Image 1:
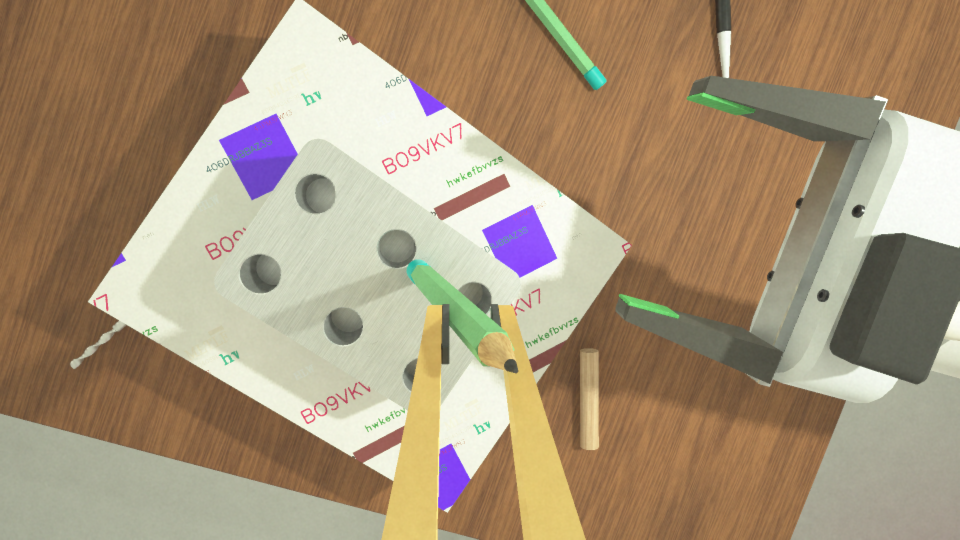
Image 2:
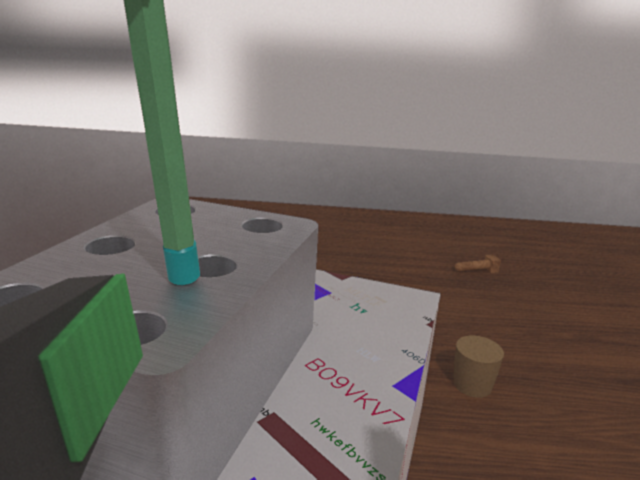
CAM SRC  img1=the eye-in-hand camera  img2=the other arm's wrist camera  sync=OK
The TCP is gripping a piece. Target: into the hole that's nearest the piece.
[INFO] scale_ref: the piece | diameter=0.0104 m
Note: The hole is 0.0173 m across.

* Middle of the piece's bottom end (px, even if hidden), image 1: (417, 270)
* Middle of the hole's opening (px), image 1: (396, 249)
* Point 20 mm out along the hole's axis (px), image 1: (396, 252)
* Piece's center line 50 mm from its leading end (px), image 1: (438, 292)
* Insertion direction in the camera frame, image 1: [-0.15, -0.10, 0.98]
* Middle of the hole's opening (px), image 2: (211, 265)
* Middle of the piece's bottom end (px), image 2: (184, 277)
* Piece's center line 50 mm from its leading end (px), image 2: (163, 131)
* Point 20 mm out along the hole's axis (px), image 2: (209, 212)
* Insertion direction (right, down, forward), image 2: [-0.05, 0.92, 0.39]
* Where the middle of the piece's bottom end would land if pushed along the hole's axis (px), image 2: (184, 279)
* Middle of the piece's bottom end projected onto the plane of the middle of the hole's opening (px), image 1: (417, 270)
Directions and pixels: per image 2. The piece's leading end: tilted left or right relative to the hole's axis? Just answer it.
Right
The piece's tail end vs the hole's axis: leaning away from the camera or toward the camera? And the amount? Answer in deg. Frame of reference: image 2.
Toward, 7.2 degrees
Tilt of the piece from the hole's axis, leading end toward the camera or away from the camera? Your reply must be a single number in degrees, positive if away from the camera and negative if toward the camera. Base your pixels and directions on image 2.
7.2
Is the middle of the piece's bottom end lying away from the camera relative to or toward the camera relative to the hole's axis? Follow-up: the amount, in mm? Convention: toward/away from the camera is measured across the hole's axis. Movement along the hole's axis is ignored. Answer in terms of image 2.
Toward, 10 mm
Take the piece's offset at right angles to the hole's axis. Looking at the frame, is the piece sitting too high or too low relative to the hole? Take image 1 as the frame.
Too low
